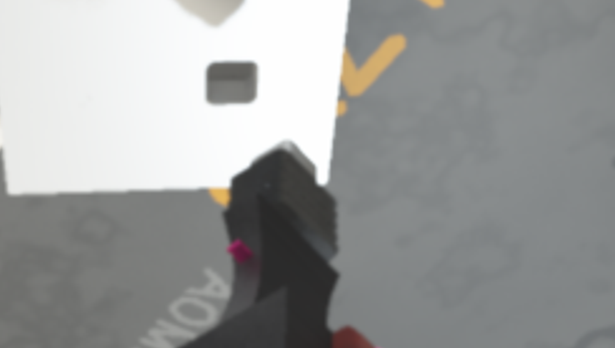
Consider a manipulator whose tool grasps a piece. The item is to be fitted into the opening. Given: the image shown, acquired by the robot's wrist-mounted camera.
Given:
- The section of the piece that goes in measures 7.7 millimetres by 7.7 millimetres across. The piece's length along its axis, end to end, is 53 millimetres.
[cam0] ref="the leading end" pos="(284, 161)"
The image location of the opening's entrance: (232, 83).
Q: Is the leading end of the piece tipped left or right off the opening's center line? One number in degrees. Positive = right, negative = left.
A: 8.0
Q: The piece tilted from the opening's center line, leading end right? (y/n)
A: Yes
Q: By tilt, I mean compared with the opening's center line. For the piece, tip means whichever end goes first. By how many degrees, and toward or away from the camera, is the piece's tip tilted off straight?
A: 4.0 degrees, away from the camera.
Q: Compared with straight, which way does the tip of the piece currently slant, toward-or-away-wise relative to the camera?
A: Away from the camera
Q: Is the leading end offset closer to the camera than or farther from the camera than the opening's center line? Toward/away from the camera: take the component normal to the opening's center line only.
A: Farther
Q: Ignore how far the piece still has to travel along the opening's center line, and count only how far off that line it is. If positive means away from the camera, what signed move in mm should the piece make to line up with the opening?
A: -1 mm
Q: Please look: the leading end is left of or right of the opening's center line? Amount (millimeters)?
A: 5 mm right
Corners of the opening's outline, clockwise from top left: (206, 61), (259, 60), (257, 104), (205, 105)
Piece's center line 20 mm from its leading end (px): (282, 255)
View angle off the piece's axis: 36.4°
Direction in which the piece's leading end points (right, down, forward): [0.02, -0.65, 0.76]
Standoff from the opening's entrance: 19 mm
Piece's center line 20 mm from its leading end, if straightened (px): (305, 260)
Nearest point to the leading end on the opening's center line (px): (246, 163)
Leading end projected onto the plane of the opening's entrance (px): (266, 82)
